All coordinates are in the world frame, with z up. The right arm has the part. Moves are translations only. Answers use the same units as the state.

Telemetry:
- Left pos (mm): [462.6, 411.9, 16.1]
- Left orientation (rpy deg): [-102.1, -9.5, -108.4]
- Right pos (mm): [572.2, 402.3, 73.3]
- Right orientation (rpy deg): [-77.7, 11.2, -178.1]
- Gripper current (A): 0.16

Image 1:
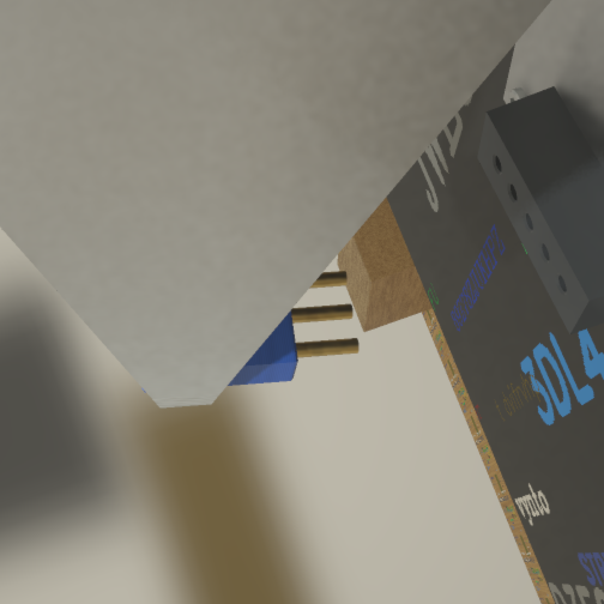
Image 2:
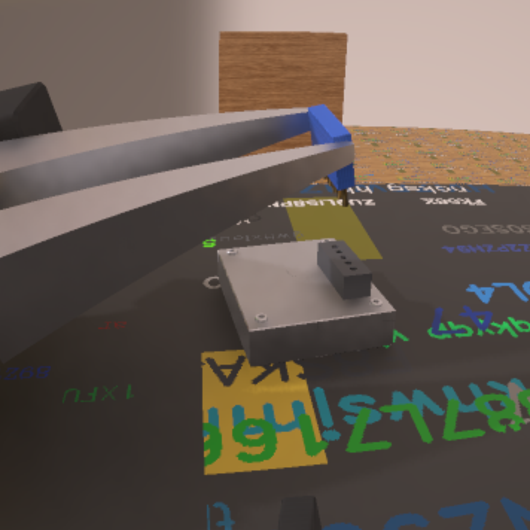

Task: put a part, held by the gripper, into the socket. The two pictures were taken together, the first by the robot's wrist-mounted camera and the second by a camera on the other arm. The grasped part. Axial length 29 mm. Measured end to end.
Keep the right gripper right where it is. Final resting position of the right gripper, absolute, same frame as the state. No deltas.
[572.2, 402.3, 73.3]
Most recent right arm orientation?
[-77.7, 11.2, -178.1]
